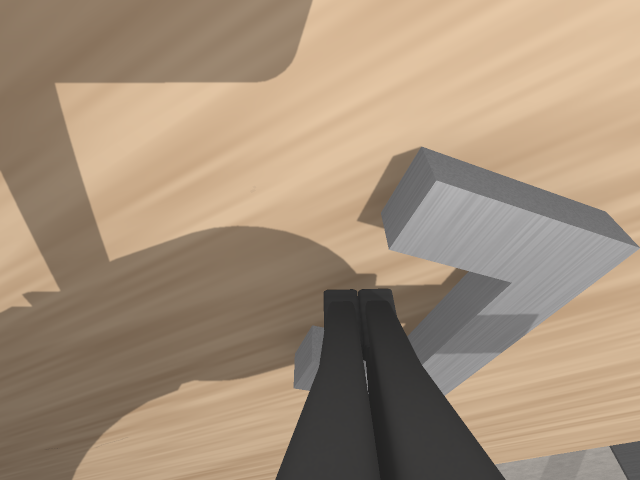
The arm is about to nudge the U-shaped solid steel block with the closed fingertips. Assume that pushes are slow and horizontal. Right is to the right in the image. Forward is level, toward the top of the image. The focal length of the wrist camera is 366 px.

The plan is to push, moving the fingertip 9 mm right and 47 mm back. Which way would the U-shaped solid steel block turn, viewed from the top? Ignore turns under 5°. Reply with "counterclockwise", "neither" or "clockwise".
counterclockwise
